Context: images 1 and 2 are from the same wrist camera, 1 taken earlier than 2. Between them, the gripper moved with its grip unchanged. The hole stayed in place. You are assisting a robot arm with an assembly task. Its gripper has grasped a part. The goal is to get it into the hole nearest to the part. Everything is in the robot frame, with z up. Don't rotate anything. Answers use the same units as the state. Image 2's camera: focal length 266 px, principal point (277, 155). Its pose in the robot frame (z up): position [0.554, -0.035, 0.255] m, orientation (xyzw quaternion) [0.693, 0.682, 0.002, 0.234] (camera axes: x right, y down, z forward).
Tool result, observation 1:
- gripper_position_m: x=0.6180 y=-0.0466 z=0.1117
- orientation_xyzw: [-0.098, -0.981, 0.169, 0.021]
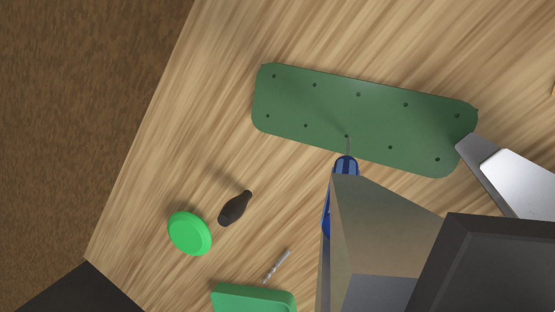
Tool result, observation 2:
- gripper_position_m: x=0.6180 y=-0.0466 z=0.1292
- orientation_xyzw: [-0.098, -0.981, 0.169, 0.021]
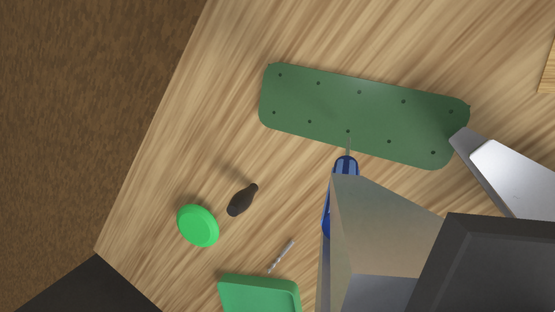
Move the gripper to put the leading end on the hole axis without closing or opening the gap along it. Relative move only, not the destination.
x=-0.0003 y=-0.0026 z=0.0000

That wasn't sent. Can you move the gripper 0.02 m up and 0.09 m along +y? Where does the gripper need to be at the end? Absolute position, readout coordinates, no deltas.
x=0.6180 y=0.0434 z=0.1492
